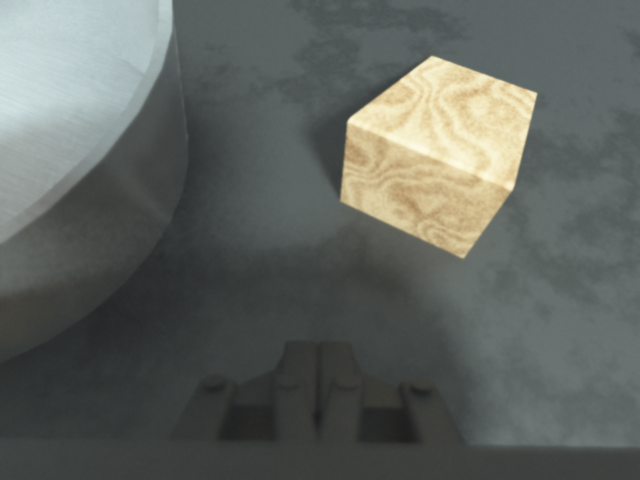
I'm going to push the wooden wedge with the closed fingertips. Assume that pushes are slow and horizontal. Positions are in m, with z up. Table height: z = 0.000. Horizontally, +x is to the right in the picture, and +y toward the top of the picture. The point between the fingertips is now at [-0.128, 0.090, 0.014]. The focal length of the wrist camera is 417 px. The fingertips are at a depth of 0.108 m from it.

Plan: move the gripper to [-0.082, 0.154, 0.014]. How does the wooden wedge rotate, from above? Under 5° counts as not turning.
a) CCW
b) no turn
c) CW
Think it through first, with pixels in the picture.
The push goes from [317, 371] to [455, 173].
In the picture, it goes mostly up.
The center of mass is at [442, 143].
The push's line passes right of the center of mass.
Pushing up, right of the center of mass, turns it counterclockwise.
Answer: a

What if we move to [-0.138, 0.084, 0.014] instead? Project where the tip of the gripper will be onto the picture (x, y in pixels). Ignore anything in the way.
[274, 398]

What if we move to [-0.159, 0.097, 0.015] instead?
[198, 345]

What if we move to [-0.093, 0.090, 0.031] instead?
[470, 357]

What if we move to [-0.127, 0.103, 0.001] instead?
[320, 336]

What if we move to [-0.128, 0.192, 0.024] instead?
[318, 68]

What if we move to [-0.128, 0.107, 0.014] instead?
[318, 308]

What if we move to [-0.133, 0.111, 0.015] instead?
[300, 294]
